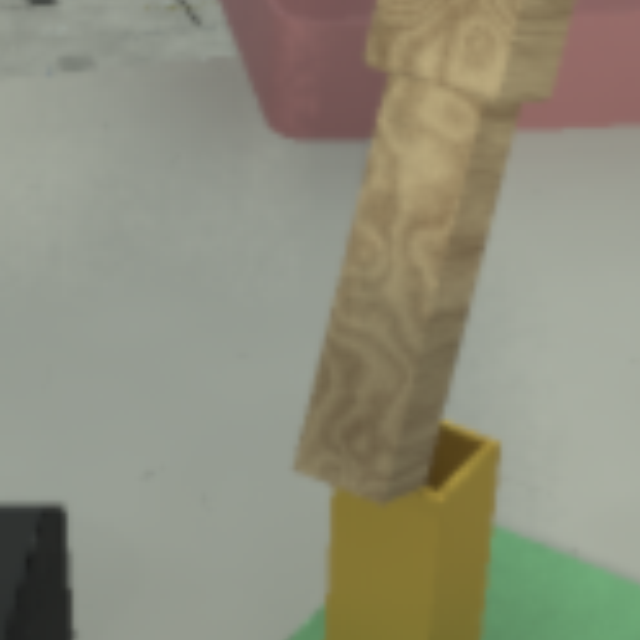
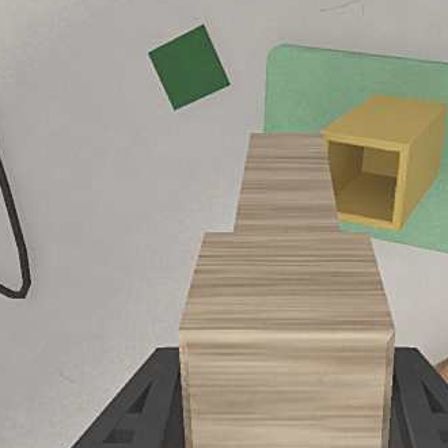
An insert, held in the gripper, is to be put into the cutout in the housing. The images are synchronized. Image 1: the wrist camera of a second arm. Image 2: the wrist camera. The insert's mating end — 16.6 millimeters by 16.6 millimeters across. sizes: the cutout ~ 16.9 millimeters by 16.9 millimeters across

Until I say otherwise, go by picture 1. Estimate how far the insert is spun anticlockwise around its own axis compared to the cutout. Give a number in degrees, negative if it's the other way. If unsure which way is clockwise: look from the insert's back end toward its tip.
+3
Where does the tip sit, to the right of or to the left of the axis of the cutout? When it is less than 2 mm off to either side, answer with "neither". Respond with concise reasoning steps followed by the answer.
Tip at (359, 478), cutout at (418, 448)
Gap along the axis ≈ 3.3 mm
Pushed straight in, it lands at (358, 494)
Its miss has a component of 56.9 px to the left
Scale that way ≈ 5.99 px/mm
Offset = 56.9 / 5.99 = 9.5 mm
Answer: Left
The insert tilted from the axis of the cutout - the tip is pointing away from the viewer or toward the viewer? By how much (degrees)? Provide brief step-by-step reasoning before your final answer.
If it were straight, the insert would be seen about 53° from end-on
It's seen about 73° from end-on
Its back end leans 73 - 53 = 20° away from the viewer, so its tip points toward the viewer
Answer: 20° toward
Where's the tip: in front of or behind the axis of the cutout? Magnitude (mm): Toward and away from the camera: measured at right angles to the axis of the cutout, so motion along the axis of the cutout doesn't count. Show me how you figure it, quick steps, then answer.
Picture 1: tip at (359, 478), cutout at (418, 448)
Picture 2: tip at (286, 167), cutout at (359, 182)
Let g be the gap along the axis, d the offset away from picture 1's camera, and s the offset to the right in picture 1
s ≈ -9.5 mm
In picture 1 it looks -5.6 mm out along the axis: 0.81 g + 0.58 d + 0.01 s = -5.6
In picture 2 it looks 9.5 mm out along the axis: 0.4 g - 0.83 d + 0.38 s = 9.5
Solving: g = 3.4 mm, d = -14.2 mm
Answer: 14.2 mm in front
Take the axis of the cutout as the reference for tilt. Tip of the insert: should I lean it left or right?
Right.
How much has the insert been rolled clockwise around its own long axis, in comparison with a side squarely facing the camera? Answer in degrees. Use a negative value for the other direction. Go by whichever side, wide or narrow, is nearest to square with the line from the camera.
+22
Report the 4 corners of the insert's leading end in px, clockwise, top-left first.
(292, 470), (337, 453), (424, 486), (382, 504)
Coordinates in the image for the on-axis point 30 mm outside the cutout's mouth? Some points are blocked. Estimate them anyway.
(430, 299)
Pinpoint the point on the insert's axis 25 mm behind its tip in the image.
(395, 333)
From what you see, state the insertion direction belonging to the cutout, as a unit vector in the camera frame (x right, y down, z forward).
[-0.05, 0.88, 0.47]
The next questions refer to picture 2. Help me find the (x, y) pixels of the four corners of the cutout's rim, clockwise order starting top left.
(327, 141), (399, 152), (391, 222), (322, 209)
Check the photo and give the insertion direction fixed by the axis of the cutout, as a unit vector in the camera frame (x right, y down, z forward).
[0.37, -0.34, 0.87]
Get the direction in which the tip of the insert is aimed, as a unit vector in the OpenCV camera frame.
[0.00, -0.37, 0.93]
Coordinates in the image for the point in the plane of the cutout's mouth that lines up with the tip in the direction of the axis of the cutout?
(291, 164)
